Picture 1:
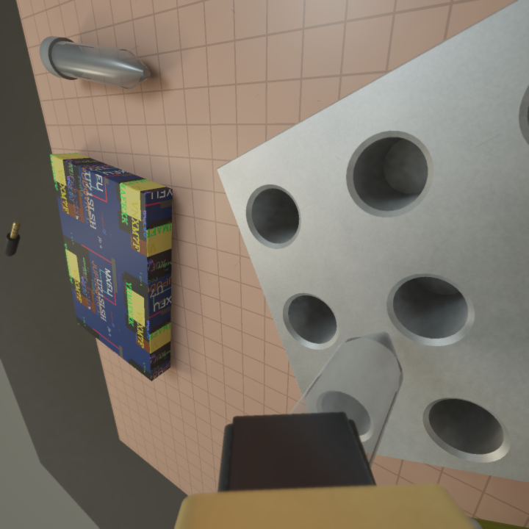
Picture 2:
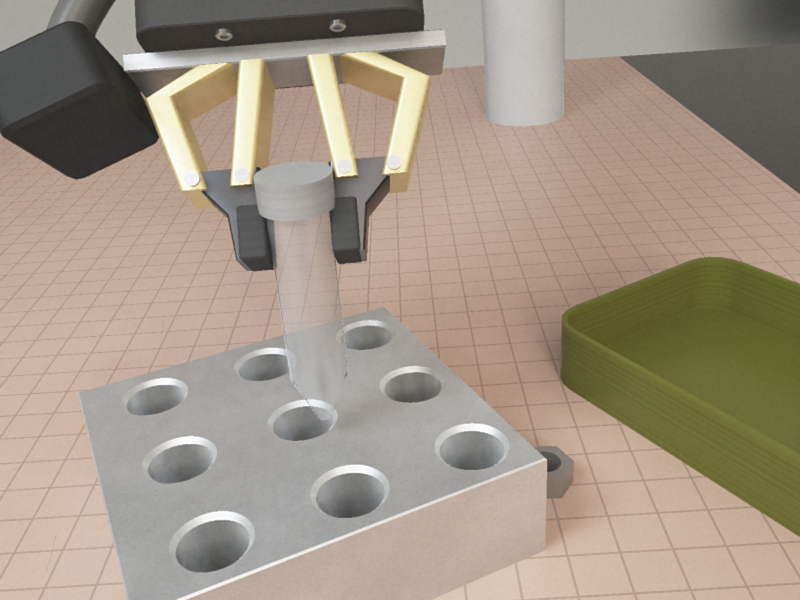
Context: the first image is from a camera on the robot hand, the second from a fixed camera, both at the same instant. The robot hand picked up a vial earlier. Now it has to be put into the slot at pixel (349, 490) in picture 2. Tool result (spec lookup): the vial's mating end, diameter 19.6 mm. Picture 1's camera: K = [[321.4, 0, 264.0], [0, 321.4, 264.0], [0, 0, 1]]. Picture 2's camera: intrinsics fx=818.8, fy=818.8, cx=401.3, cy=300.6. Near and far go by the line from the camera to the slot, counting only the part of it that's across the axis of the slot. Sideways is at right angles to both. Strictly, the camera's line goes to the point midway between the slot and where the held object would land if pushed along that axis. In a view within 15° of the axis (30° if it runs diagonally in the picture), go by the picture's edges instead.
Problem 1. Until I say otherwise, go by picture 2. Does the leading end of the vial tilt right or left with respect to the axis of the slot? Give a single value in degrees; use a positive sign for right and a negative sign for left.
0
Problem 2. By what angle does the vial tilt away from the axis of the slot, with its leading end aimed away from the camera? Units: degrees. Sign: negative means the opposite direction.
0
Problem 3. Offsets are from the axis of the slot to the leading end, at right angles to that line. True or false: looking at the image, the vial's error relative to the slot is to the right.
False
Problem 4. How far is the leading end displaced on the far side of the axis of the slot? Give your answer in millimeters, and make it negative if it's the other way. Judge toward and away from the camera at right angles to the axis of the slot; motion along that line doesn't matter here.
31.2
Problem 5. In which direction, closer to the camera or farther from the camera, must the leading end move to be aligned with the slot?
closer
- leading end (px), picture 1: (383, 337)
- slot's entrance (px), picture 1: (309, 321)
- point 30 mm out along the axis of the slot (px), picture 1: (269, 362)
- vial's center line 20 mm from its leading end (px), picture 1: (364, 372)
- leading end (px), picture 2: (324, 416)
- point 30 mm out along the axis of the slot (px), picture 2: (340, 412)
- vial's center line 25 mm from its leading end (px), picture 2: (316, 354)
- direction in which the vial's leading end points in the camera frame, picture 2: [0.07, 0.89, 0.46]
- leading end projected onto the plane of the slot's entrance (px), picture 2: (327, 435)
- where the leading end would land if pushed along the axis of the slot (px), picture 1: (389, 326)
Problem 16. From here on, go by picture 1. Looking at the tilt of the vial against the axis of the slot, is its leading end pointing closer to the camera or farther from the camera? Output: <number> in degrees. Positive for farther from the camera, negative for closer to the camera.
0
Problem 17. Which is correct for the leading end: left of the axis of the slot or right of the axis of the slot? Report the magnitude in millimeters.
23.7 mm right
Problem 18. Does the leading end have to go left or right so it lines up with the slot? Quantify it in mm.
23.7 mm left
